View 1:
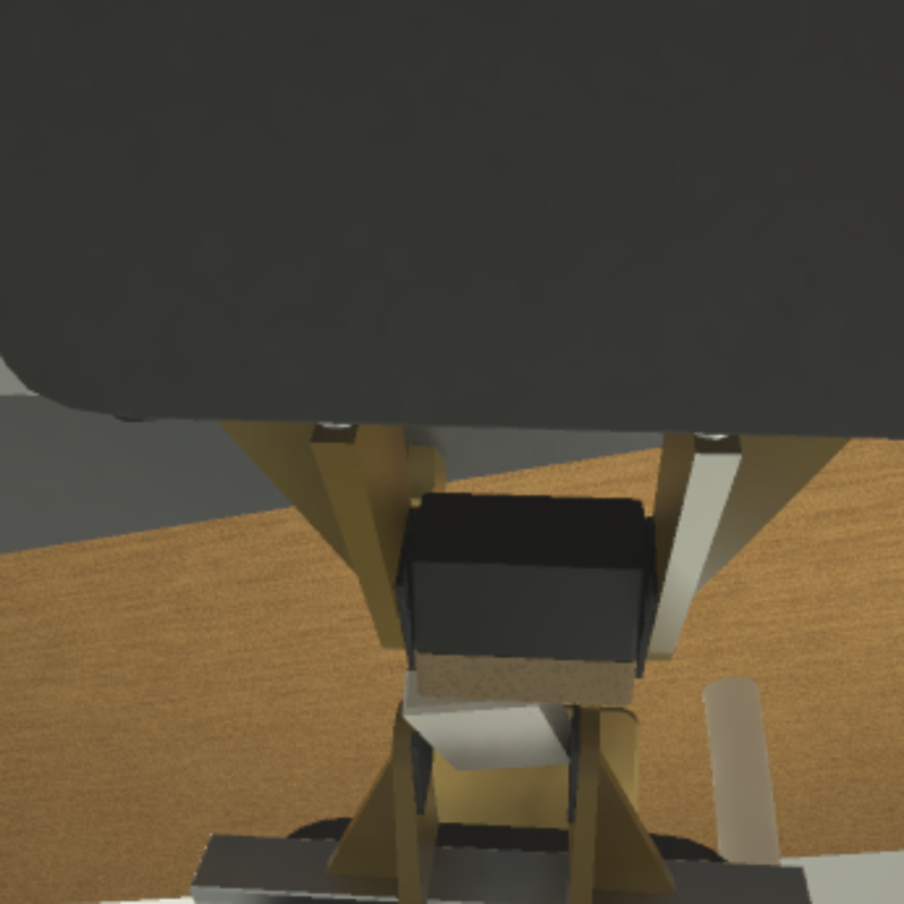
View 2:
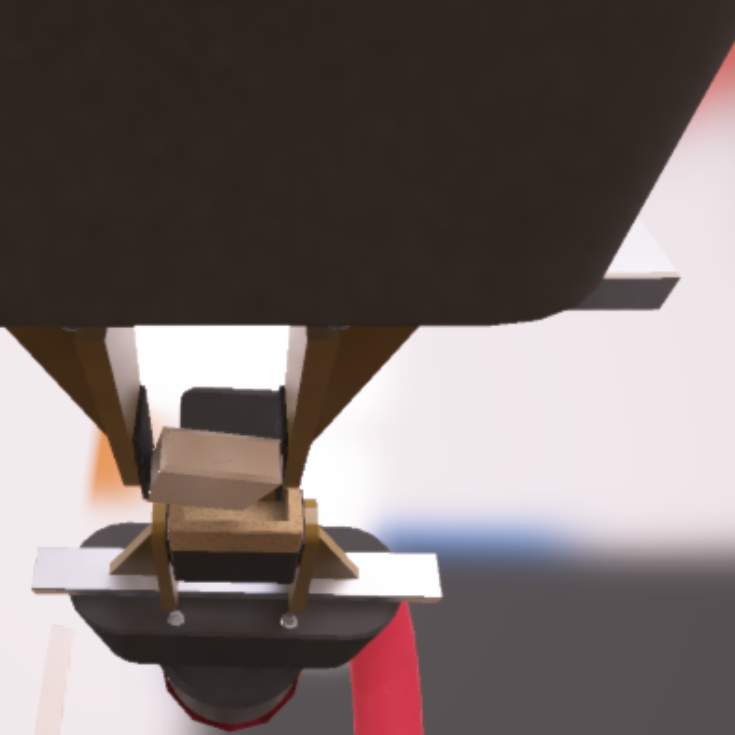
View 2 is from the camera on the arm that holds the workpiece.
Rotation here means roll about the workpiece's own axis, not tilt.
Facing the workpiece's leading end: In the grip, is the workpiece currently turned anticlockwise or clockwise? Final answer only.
anticlockwise
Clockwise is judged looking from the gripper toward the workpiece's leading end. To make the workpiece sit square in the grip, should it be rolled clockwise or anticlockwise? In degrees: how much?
anticlockwise, 3 degrees
